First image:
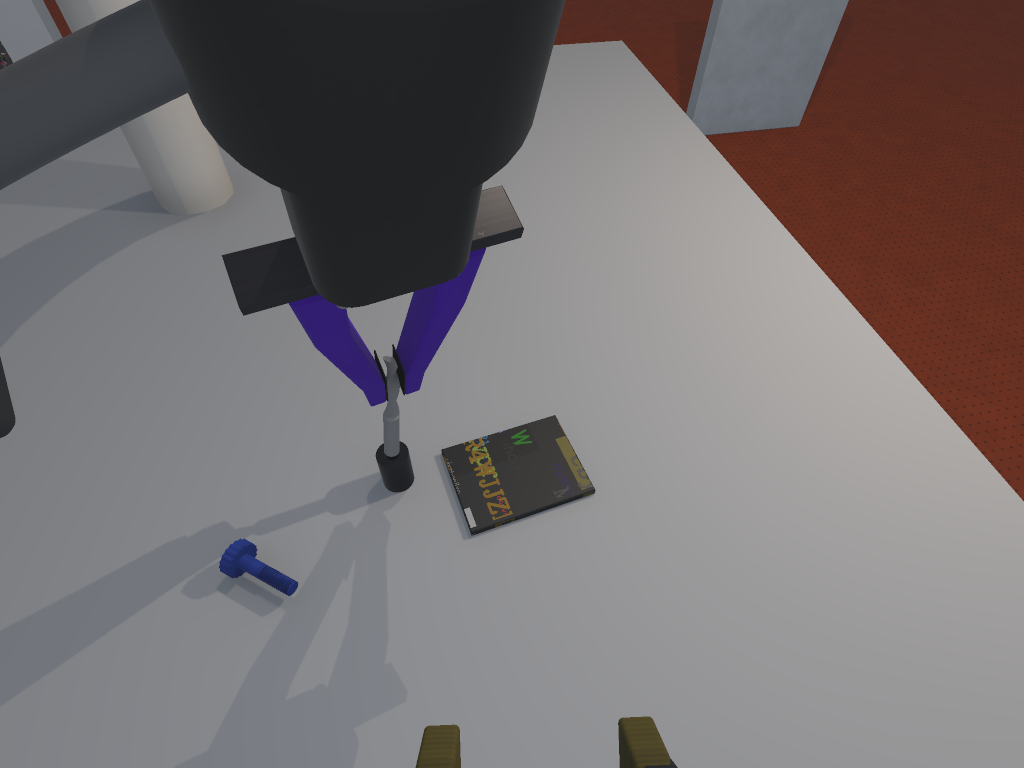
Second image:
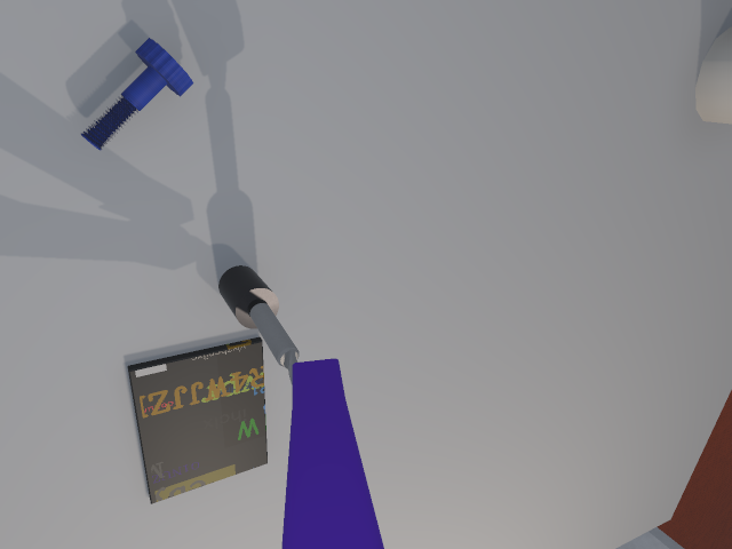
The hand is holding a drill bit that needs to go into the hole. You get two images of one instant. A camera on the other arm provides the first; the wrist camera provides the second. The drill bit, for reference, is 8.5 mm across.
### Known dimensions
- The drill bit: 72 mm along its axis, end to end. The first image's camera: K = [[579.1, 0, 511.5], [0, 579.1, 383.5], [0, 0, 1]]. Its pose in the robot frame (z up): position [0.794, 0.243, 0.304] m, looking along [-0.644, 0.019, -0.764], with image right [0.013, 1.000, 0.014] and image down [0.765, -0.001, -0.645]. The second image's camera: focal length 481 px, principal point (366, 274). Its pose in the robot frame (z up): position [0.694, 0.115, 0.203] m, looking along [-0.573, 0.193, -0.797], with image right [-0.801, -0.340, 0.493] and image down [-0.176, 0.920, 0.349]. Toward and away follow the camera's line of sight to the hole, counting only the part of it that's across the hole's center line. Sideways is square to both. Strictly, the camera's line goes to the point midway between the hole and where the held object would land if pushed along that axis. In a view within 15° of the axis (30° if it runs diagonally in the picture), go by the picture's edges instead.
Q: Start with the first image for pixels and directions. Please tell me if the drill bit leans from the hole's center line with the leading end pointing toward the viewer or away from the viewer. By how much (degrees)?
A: toward, 1°
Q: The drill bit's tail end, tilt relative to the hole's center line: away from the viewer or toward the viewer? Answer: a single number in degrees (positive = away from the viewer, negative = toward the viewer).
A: 1
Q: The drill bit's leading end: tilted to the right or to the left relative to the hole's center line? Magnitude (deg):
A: left, 8°
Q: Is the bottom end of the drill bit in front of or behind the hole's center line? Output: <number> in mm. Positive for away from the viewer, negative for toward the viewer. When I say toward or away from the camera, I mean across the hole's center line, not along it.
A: 0
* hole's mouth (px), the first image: (392, 453)
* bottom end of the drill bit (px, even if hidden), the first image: (391, 451)
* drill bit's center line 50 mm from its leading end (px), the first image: (391, 391)
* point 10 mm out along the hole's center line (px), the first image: (389, 443)
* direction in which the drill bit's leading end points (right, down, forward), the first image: [-0.14, 0.69, 0.71]
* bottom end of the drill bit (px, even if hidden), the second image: (259, 310)
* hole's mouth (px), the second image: (257, 308)
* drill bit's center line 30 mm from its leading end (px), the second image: (286, 354)
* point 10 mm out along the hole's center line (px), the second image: (265, 318)
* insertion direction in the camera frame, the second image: [-0.49, -0.35, 0.80]
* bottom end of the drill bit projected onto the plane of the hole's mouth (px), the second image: (257, 308)
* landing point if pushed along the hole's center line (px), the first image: (392, 453)
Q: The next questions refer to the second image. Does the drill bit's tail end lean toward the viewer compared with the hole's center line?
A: no
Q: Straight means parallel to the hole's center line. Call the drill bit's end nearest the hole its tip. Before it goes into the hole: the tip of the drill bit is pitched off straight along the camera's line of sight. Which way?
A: Toward the lens
